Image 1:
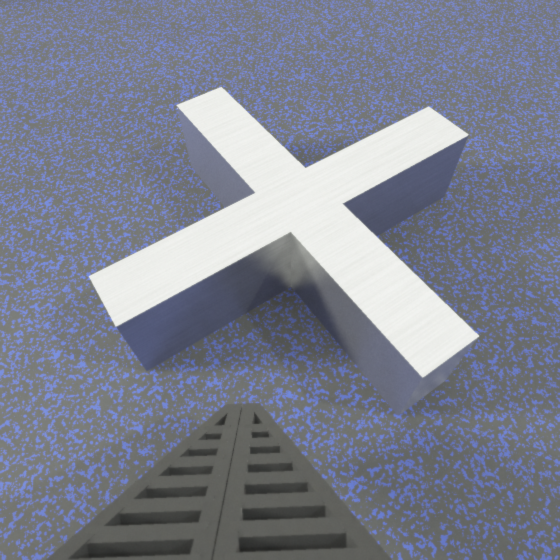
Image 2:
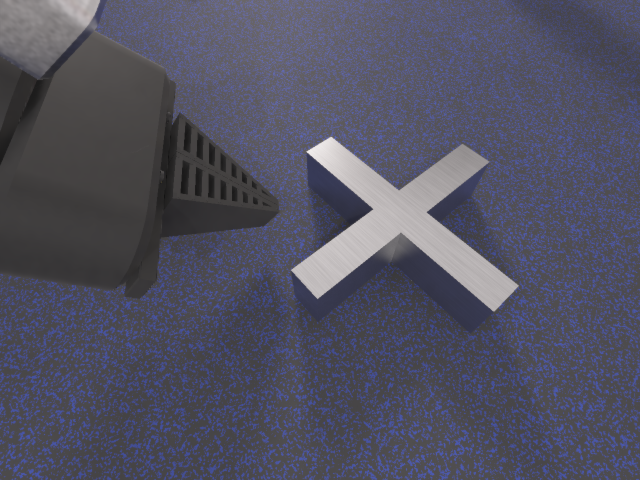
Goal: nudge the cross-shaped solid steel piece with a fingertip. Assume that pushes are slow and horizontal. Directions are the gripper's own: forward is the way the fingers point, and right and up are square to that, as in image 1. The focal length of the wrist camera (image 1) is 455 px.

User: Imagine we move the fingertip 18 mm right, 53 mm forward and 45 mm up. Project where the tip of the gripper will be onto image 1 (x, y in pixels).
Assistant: [302, 210]

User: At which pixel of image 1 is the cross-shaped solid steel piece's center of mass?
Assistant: [297, 229]

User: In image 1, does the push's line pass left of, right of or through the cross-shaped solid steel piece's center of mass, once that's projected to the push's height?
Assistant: Through it

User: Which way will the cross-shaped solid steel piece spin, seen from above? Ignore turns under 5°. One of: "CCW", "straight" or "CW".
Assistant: straight

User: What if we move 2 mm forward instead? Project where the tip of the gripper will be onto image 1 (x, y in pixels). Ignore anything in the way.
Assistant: [245, 426]

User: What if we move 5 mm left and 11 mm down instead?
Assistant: [228, 469]
